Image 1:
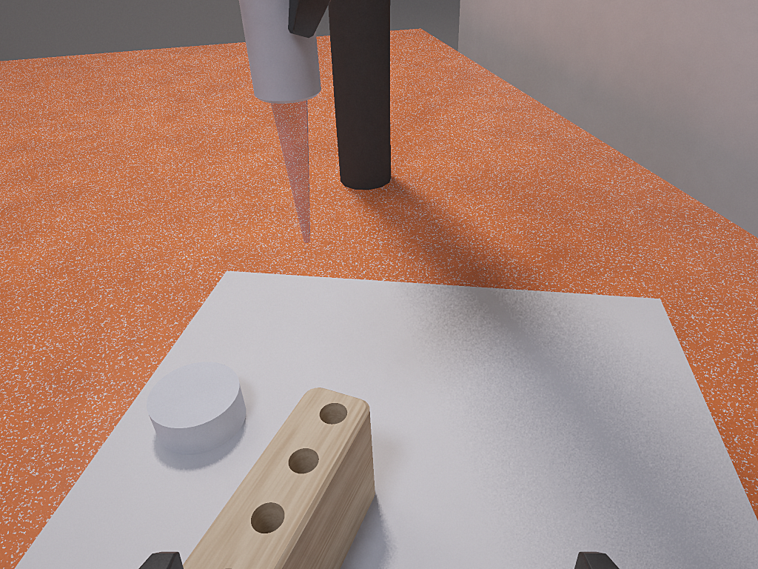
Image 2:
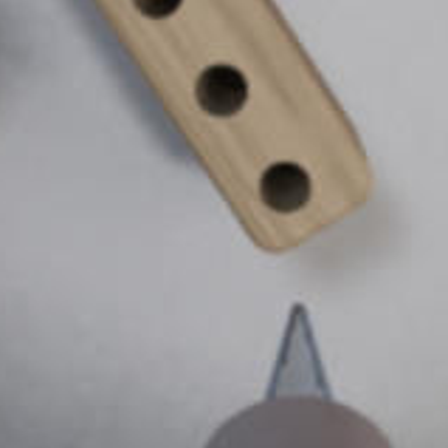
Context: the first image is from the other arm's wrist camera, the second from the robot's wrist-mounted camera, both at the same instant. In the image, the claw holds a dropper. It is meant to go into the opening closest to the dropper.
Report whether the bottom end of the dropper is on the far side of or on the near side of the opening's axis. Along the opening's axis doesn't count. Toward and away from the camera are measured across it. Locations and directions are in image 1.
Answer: Far side

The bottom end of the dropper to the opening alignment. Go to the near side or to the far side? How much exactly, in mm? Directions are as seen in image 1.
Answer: Near side, 3 mm

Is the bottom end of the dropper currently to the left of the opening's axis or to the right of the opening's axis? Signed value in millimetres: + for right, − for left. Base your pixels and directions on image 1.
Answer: -2

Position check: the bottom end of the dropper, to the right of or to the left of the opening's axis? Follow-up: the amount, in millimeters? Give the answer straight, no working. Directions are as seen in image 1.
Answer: Left, 2 mm
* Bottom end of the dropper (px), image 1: (307,241)
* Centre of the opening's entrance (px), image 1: (333,413)
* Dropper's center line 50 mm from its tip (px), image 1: (289,101)
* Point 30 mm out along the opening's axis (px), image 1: (327,364)
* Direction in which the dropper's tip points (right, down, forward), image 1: [0.03, 0.82, 0.57]
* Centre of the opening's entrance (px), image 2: (285,187)
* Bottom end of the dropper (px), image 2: (298,310)
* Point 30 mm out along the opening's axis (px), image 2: (283,218)
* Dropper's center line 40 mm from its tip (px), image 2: (298,430)
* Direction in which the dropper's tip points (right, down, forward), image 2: [0.00, -0.15, 0.99]
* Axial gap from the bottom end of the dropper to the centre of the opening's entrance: 89 mm
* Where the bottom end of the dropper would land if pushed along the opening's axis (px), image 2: (298,184)
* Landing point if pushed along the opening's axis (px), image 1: (328,409)

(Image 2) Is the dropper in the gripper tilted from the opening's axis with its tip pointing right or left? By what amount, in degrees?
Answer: 0°
